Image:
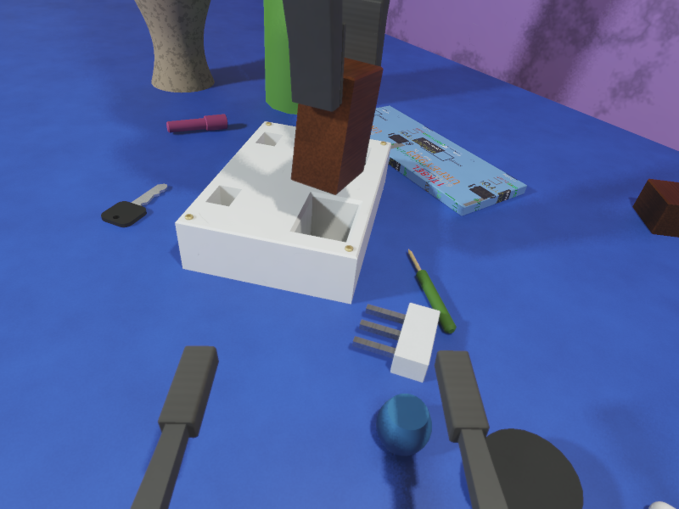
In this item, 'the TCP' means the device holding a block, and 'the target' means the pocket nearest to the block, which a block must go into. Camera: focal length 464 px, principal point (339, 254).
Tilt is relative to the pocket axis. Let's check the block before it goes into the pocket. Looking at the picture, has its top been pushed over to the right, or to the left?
Right

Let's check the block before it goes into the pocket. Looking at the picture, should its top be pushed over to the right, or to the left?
Left

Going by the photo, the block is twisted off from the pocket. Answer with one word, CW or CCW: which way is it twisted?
CW

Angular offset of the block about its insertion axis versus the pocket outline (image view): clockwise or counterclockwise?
clockwise

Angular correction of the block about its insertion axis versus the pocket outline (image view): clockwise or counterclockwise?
counterclockwise

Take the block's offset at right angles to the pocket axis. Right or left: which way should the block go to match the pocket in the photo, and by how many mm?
Right, 1.7 mm

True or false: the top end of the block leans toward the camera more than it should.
False
